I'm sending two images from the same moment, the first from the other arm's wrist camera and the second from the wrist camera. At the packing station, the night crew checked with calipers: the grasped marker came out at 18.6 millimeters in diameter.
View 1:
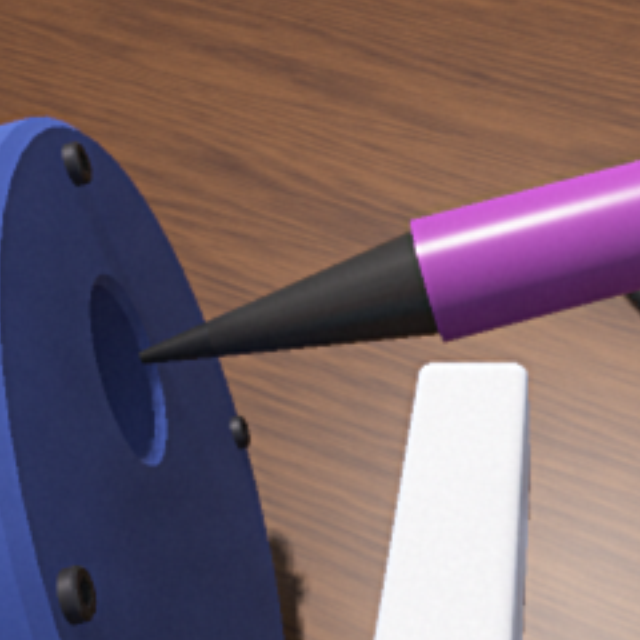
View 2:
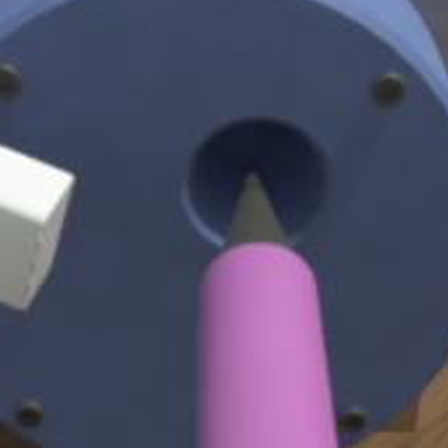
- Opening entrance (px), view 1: (130, 369)
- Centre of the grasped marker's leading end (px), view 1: (141, 357)
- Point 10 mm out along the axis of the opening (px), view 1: (197, 351)
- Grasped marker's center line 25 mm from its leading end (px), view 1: (311, 312)
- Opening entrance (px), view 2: (257, 187)
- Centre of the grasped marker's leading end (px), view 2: (251, 178)
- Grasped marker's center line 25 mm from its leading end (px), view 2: (255, 242)
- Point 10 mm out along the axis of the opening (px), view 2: (259, 212)
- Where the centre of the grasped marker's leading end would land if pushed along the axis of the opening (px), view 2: (250, 171)
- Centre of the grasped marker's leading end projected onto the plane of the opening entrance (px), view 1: (121, 363)
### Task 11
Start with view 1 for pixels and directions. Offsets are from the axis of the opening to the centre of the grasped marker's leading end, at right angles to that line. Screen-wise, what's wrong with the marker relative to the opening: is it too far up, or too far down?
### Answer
It's too far up on the screen.
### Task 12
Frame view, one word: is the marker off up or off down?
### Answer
up
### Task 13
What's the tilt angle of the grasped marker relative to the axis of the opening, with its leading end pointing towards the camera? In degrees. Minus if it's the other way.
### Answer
0
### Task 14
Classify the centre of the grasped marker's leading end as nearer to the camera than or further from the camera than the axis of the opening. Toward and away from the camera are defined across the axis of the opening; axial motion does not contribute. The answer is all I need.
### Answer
Nearer
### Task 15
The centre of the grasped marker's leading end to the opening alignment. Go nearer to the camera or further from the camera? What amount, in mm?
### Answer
3.6 mm further
